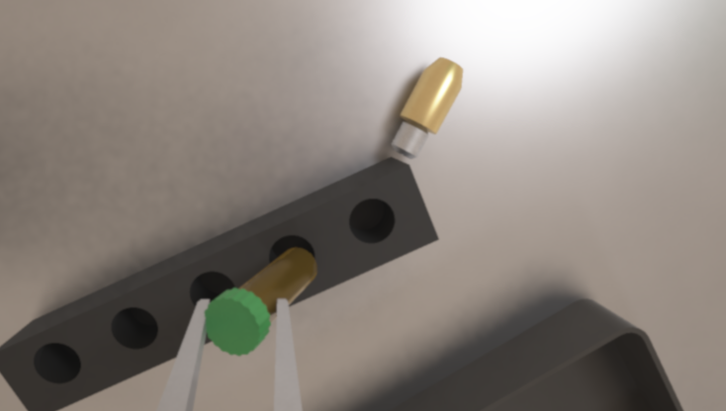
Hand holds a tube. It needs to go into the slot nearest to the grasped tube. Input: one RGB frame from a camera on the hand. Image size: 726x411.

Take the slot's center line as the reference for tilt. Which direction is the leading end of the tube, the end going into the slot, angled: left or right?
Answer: right
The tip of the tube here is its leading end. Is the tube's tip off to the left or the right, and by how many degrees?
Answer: The right, 24°
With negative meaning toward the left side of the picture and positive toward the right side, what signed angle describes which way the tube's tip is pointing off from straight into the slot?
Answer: +24°
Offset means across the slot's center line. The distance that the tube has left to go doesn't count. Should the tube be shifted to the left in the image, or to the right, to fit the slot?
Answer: It should be shifted to the left.
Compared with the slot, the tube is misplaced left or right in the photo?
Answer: Right
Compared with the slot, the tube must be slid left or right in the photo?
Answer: Left
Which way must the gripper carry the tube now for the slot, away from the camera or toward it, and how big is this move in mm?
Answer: Toward the camera, 2.0 mm.
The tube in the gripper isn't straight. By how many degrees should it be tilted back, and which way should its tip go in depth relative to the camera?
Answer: 3°, tip away from the camera
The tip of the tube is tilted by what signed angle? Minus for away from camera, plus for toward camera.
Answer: +3°
